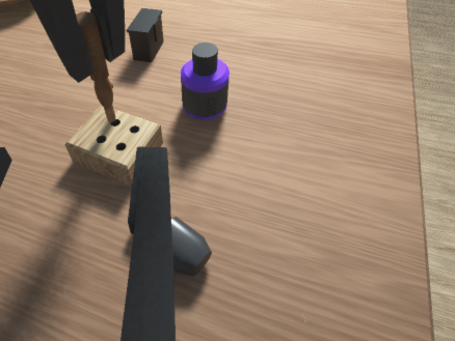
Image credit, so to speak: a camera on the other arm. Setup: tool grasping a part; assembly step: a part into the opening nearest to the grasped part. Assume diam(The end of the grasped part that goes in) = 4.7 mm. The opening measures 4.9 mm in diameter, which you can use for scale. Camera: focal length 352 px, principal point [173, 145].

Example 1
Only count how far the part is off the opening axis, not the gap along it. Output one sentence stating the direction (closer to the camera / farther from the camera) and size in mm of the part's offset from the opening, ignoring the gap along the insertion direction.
The part is 3 mm farther from the camera.
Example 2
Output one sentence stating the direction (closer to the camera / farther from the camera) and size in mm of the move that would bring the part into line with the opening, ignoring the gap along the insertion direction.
Move it 3 mm closer to the camera.
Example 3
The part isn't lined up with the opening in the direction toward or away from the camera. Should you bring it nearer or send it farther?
Nearer
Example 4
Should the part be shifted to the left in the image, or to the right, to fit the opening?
It should be shifted to the right.
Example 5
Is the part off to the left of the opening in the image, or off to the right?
It's off to the left.
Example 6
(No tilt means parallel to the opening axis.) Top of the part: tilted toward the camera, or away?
Toward
